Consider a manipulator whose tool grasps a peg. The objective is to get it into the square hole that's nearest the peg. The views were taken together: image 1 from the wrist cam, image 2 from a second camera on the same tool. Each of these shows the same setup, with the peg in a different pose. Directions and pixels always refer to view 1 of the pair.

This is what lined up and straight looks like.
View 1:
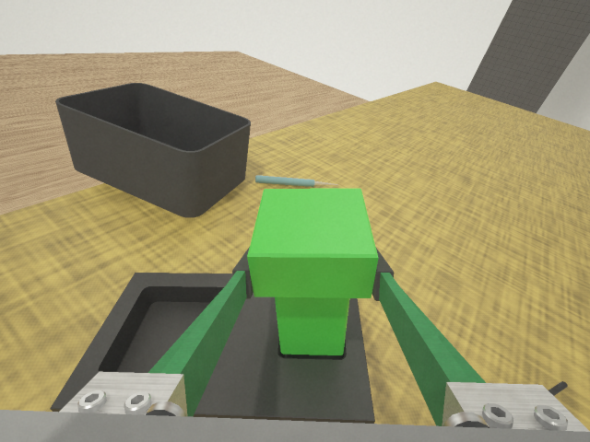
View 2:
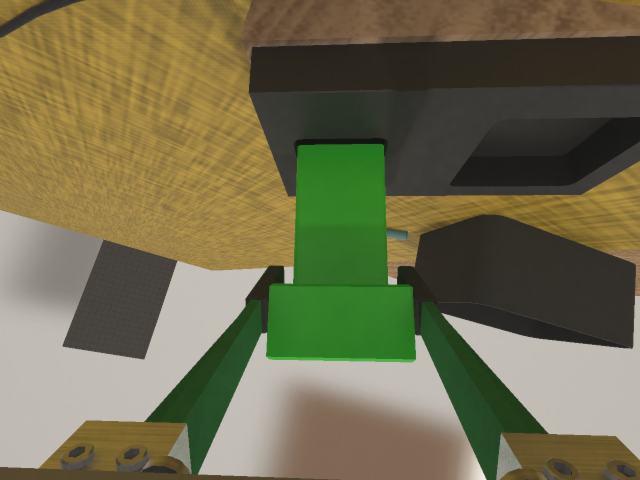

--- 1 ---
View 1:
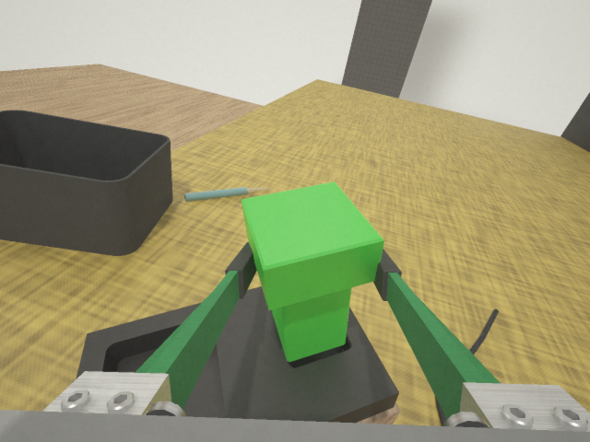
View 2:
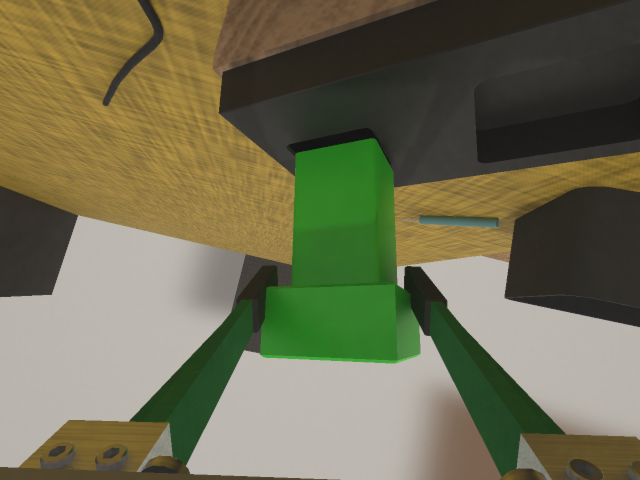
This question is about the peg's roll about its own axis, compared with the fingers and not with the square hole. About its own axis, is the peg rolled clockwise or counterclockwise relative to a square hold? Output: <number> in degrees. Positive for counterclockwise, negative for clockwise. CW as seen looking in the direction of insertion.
+20
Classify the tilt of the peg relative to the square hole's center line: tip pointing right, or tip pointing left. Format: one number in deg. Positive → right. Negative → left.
0
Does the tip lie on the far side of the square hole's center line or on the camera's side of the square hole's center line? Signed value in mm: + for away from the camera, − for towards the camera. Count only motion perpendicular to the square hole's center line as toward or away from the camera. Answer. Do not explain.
-0.1
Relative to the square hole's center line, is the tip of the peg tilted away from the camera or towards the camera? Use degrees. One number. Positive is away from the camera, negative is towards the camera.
0

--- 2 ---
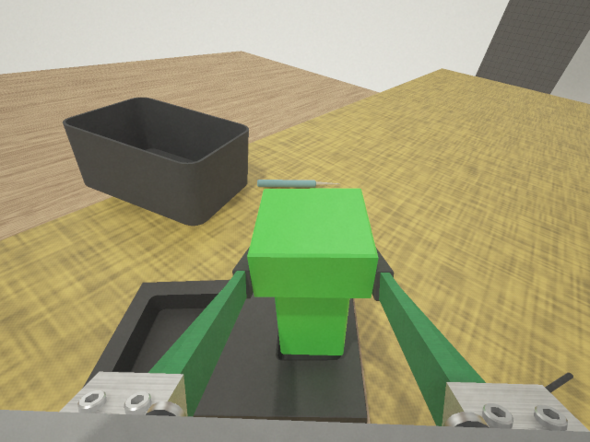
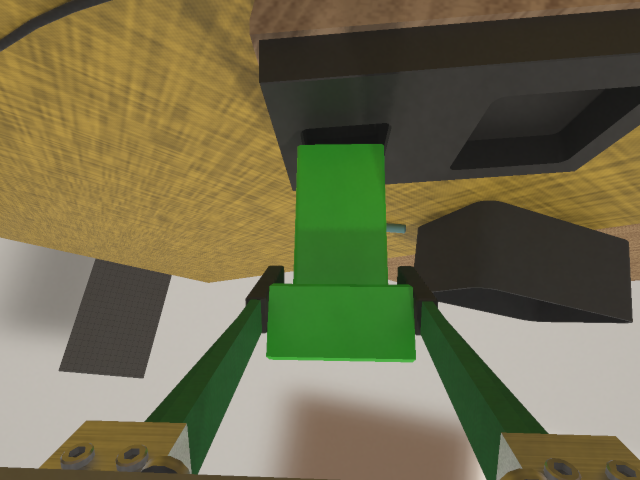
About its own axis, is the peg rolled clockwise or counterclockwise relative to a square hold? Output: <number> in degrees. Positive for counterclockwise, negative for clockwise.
0
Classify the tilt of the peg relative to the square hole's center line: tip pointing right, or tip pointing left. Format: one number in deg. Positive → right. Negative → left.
-4
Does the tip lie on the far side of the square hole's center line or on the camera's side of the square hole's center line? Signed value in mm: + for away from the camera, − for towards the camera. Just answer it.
-3.7
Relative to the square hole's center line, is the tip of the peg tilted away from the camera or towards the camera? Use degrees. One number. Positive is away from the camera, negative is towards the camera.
0

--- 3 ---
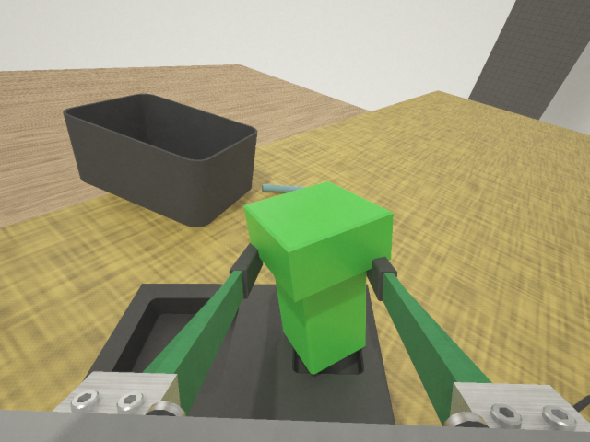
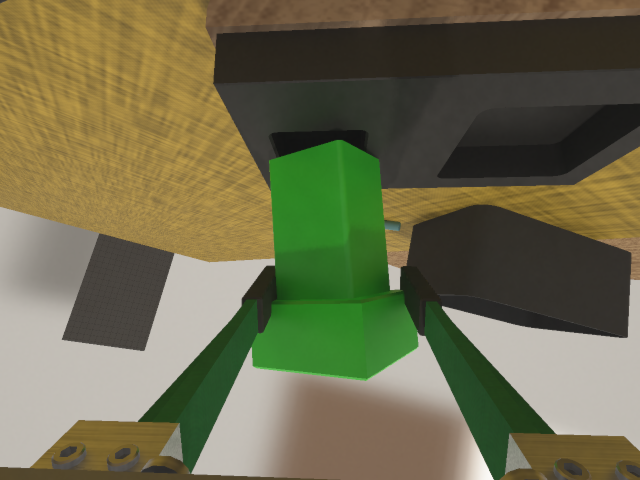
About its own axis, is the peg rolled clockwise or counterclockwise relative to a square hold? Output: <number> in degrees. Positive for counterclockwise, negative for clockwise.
+30
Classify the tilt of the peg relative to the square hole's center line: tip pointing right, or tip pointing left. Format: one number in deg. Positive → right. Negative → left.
+4
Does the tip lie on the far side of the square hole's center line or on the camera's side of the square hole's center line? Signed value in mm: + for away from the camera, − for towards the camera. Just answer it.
+0.4
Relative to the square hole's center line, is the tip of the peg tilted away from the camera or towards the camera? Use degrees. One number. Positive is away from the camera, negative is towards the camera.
-7

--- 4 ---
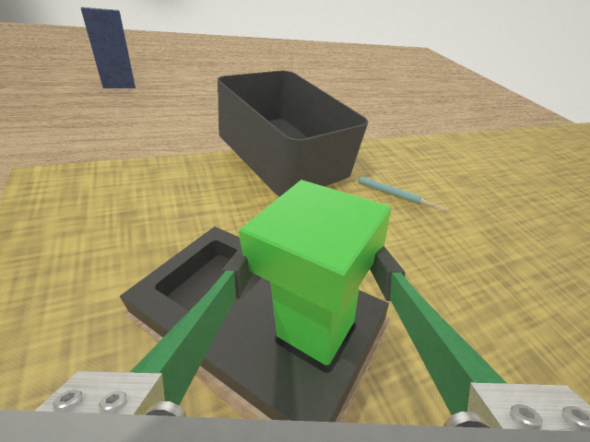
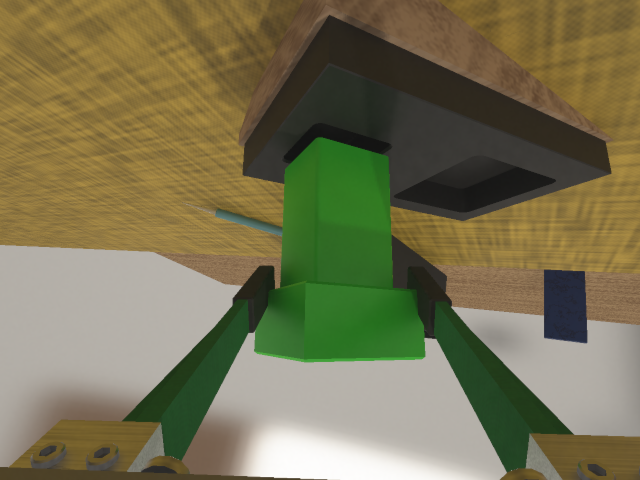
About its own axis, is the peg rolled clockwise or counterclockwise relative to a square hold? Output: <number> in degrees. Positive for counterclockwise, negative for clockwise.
-31
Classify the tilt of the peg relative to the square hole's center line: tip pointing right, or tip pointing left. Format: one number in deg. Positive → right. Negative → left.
0
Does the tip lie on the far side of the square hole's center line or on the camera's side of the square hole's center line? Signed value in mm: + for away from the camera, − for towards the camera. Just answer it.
0.0
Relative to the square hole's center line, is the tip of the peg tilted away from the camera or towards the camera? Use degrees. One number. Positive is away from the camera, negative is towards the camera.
0

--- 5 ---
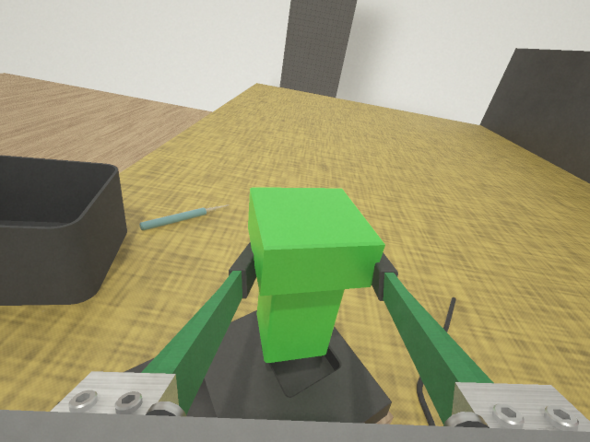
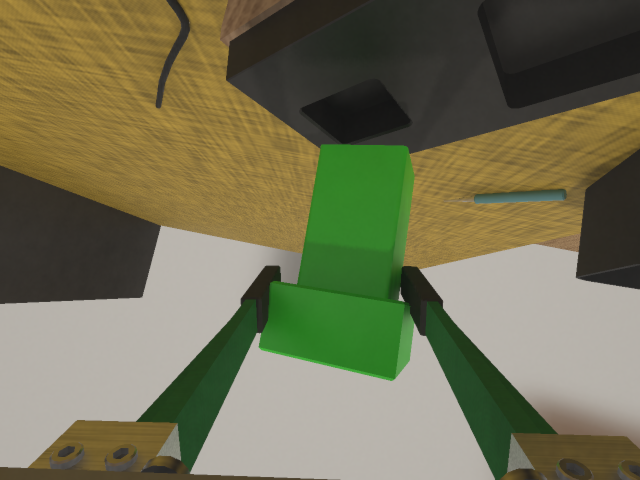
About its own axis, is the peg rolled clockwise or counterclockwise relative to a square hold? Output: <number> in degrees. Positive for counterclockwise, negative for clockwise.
+16
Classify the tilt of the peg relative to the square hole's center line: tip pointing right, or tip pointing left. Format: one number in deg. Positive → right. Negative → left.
-9
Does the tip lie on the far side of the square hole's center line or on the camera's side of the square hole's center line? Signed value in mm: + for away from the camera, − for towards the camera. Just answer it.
+3.2
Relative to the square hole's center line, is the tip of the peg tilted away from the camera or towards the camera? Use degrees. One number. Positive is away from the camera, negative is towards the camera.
-5
